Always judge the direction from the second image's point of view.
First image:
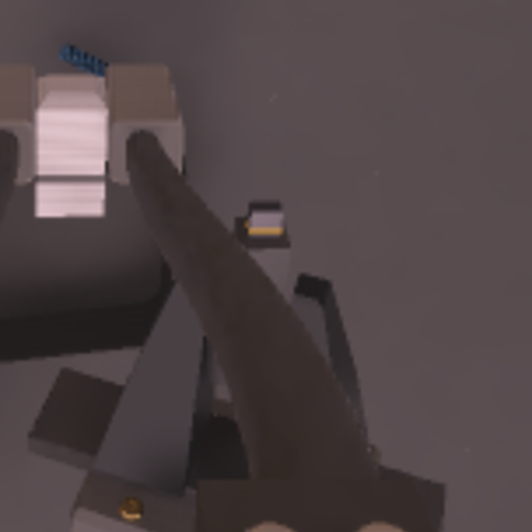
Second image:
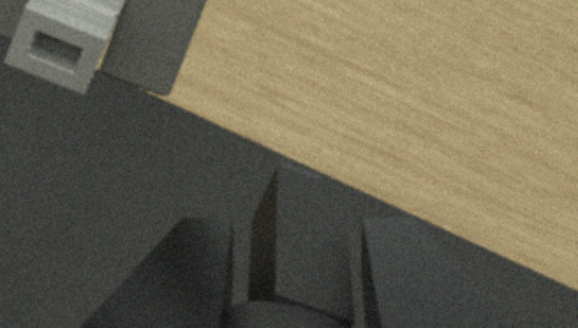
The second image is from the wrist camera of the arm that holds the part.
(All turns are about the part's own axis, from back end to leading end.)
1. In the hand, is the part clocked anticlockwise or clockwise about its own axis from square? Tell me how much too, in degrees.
Clockwise, 22.6°
